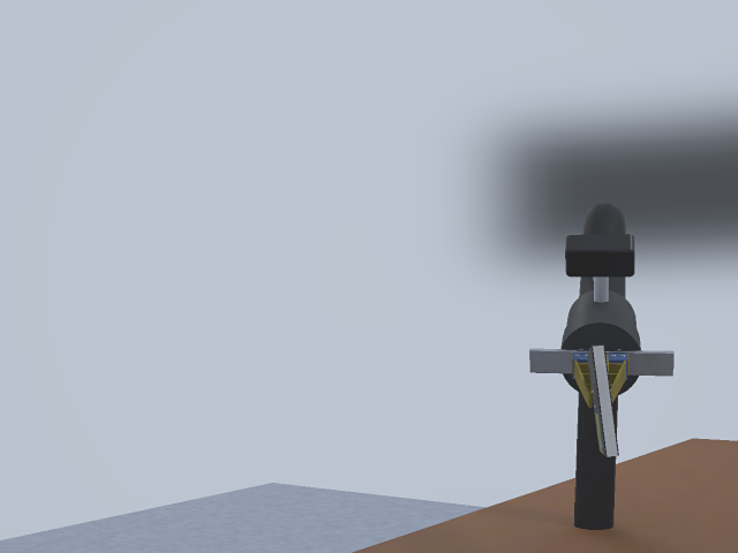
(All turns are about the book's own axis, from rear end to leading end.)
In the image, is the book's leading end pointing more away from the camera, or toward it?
toward
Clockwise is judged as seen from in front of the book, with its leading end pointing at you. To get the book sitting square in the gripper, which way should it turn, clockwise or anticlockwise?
clockwise
